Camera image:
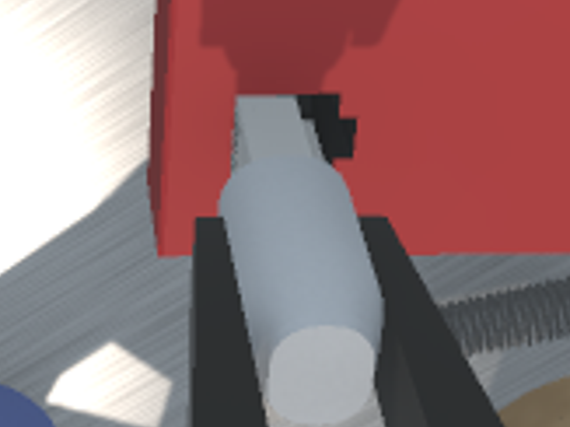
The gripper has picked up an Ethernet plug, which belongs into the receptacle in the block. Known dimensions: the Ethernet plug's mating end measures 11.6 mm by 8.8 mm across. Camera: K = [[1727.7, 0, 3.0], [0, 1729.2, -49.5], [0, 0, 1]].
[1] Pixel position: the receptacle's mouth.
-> x=304, y=139

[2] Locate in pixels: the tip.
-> x=261, y=137

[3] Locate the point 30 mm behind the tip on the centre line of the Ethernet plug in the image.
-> x=304, y=309

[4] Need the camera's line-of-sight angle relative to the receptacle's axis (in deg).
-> 36 degrees

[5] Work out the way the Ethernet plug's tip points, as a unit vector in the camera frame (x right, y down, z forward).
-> [-0.01, -0.47, 0.88]

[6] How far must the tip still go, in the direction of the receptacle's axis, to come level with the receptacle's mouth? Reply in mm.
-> 1.6 mm

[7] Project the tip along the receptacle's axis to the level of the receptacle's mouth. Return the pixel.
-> x=259, y=129

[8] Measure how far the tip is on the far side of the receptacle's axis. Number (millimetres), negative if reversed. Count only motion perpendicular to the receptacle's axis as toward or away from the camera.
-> -2.8
